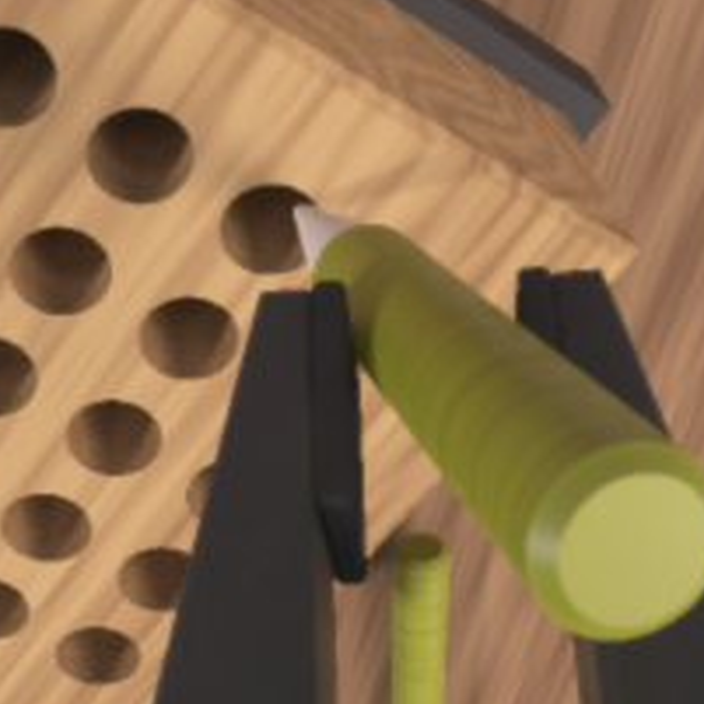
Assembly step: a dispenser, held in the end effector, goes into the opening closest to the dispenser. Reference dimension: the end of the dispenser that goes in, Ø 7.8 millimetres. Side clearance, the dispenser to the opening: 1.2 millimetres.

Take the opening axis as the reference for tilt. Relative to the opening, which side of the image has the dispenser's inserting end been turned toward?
Left
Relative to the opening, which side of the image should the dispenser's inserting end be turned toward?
Right
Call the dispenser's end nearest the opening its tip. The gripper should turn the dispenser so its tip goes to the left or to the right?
So the tip goes to the right.
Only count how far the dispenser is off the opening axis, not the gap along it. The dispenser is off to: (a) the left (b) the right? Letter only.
b
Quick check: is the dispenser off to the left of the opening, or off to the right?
It's off to the right.
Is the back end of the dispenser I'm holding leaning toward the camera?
Yes.
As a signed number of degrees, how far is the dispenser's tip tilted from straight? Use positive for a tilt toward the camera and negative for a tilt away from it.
-20°
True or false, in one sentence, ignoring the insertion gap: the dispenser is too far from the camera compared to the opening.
False, it is not too far from the camera.
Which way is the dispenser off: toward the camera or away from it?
Toward the camera, 2.5 mm.
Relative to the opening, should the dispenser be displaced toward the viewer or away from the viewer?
Away from the viewer
